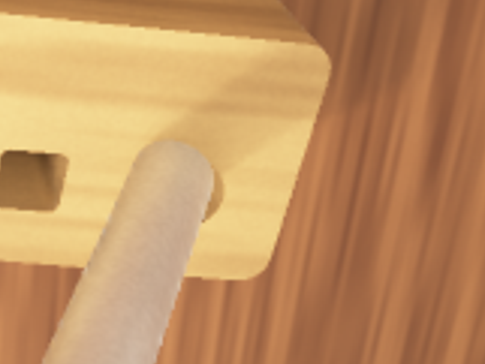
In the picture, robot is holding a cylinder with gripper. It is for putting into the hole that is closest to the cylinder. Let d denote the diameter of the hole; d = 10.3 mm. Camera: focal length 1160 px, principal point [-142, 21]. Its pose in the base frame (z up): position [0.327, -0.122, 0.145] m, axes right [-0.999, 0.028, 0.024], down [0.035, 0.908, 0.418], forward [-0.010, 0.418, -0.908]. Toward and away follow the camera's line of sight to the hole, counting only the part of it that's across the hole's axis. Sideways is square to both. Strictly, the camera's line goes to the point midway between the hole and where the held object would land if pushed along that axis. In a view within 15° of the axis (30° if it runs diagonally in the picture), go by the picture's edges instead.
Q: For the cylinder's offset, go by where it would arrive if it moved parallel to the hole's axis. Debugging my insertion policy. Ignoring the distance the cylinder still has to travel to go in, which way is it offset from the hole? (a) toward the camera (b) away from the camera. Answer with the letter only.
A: a
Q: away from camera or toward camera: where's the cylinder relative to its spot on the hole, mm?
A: toward camera, 5.0 mm
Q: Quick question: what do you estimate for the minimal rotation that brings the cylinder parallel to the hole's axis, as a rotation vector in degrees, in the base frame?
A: [1, -26, 0]
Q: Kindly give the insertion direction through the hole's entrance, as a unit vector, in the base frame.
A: [0.00, 0.00, -1.00]
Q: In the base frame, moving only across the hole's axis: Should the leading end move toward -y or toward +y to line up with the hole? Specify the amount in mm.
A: +y, 4.4 mm
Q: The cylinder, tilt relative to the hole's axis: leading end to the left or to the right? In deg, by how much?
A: Right, 24 deg
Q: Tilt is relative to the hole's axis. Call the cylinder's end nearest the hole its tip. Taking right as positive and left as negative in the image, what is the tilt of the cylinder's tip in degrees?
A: 24°
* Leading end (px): [173, 175]
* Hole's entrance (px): [182, 195]
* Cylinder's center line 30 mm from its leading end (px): [112, 328]
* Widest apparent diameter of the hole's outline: 84 px
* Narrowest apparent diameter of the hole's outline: 68 px
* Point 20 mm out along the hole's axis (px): [234, 297]
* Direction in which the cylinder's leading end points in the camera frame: [0.42, -0.40, 0.81]
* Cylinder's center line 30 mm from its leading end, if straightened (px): [256, 341]
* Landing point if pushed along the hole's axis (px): [167, 165]
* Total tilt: 26 deg
